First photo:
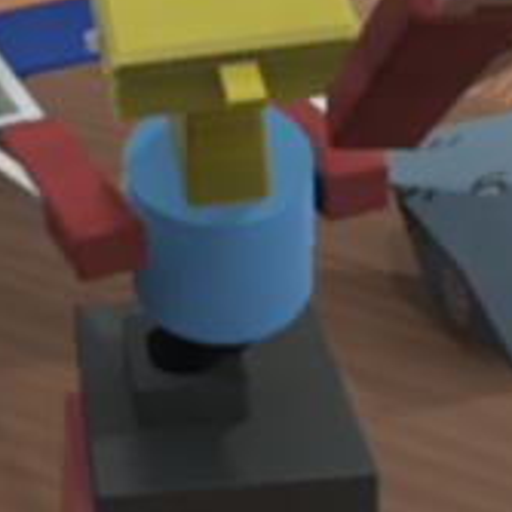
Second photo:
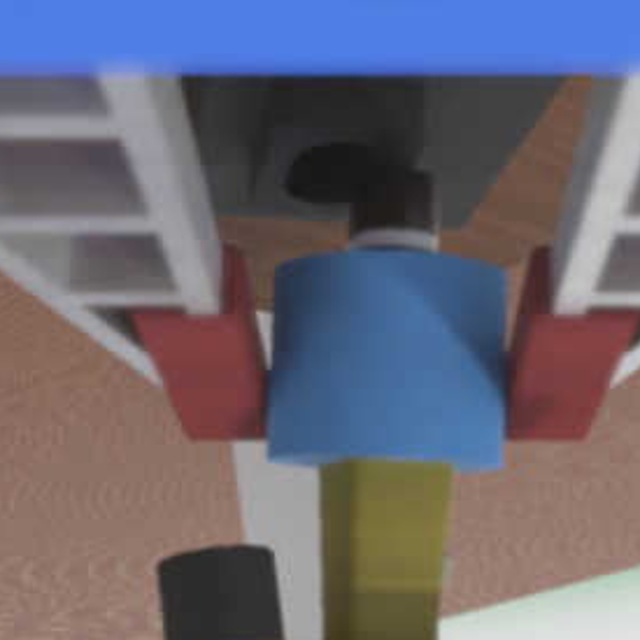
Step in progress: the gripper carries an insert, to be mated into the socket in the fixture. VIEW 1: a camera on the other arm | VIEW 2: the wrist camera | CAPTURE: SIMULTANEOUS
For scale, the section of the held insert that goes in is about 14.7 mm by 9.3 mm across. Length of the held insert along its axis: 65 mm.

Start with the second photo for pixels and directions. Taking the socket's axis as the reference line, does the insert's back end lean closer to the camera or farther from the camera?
farther

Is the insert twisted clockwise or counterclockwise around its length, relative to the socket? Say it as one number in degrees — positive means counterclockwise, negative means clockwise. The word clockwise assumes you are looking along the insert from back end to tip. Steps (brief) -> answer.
Across its tip, its midline runs from (359, 178) to (428, 184)
Matched to the socket, that would run from (359, 178) to (428, 185)
So it's rolled about 1° counterclockwise
Answer: 1

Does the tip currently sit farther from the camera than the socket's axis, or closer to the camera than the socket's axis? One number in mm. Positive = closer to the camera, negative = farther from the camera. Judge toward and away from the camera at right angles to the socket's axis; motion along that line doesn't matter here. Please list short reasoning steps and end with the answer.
The second photo: tip at (394, 181), socket at (335, 174)
The first photo: tip at (222, 327), socket at (183, 347)
Let g be the gap along the axis, d the offset away from the second photo's camera, and s the offset to the right in the second photo
s ≈ 6.8 mm
In the second photo it looks 1.0 mm out along the axis: 0.9 g + 0.44 d - 0.01 s = 1.0
In the first photo it looks 2.9 mm out along the axis: 0.86 g - 0.48 d + 0.17 s = 2.9
Solving: g = 1.6 mm, d = -0.8 mm
Answer: 0.8

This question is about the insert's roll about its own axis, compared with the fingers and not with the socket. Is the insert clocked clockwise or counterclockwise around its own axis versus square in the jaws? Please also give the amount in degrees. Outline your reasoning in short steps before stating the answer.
Across its tip, its midline runs from (359, 178) to (428, 184)
Square in the fingers, that would run from (358, 180) to (429, 183)
So it's rolled about 13° clockwise
Answer: 13° clockwise

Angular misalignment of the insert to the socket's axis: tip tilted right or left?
right

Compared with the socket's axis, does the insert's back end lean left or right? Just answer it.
left

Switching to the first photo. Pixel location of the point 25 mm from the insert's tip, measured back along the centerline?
(218, 201)

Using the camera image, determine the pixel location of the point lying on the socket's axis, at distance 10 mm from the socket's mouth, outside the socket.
(180, 290)

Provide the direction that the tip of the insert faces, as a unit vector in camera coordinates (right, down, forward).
[0.10, 0.79, 0.61]

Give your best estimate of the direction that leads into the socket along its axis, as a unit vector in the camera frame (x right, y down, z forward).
[0.08, 0.90, 0.42]

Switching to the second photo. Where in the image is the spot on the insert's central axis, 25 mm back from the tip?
(386, 396)

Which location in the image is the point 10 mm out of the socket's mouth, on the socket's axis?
(338, 254)

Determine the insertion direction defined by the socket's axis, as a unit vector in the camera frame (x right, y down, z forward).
[-0.04, -0.97, 0.26]

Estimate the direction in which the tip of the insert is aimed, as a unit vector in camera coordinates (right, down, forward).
[0.04, -1.00, 0.05]

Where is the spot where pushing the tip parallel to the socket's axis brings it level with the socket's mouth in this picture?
(393, 169)

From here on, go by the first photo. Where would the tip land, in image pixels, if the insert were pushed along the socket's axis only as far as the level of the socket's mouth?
(222, 336)

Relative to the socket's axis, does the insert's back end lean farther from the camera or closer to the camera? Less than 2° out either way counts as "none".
closer

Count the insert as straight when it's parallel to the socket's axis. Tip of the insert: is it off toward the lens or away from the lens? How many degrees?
Away from the lens, 13°
